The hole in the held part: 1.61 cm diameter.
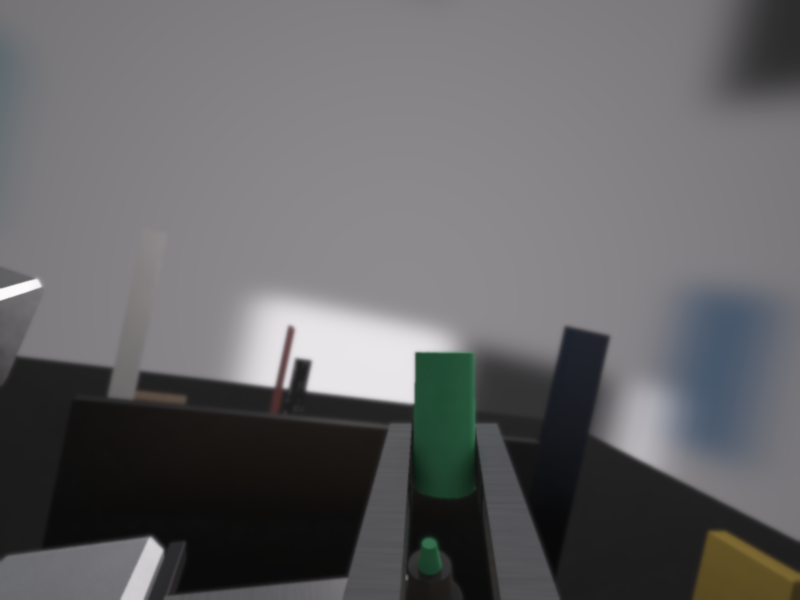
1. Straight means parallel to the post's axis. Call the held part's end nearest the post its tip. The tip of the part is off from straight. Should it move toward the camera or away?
away
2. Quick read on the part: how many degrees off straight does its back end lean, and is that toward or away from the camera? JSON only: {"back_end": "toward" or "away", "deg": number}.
{"back_end": "away", "deg": 15}
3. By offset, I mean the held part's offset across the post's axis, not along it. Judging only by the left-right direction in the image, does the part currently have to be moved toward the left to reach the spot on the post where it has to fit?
Yes
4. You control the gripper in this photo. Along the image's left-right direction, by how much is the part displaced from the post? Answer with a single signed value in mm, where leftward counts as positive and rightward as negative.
-4.8 mm
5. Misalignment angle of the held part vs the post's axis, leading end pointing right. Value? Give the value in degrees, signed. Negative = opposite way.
-1
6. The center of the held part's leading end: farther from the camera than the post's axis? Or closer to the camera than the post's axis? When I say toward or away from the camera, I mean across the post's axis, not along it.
closer
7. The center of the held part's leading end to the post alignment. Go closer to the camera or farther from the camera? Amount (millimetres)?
1.9 mm farther
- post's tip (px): [429, 543]
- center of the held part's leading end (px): [444, 486]
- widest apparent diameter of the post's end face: 15 px
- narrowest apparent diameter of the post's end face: 11 px
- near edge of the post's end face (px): [429, 548]
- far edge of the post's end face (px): [429, 538]
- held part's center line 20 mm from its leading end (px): [444, 420]
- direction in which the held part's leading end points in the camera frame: [-0.01, 0.99, -0.10]
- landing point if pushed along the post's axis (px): [444, 548]
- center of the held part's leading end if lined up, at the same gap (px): [428, 482]
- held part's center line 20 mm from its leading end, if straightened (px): [443, 426]
